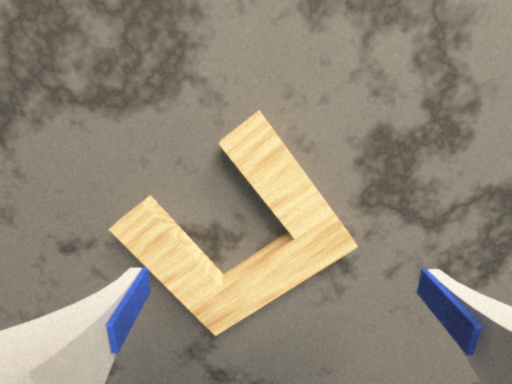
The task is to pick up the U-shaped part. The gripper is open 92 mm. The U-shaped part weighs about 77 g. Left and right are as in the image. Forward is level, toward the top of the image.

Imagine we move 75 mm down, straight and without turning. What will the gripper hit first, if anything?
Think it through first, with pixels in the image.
Path of the gripper's tip: (284, 279) to (272, 202)
Height above the table: 102 mm to 27 mm
Nothing is in the way.
Answer: Nothing

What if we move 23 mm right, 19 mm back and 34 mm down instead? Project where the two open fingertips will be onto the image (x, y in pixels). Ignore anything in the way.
(227, 270) and (423, 271)

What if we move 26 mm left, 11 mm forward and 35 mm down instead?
(115, 211) and (323, 213)

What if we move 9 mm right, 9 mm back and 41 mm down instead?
(199, 244) and (390, 245)

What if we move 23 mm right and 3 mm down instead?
(219, 273) and (479, 274)

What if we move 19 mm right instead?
(204, 279) and (472, 280)

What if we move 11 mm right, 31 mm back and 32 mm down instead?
(202, 295) and (395, 296)

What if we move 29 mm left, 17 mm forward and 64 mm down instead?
(132, 179) and (306, 180)
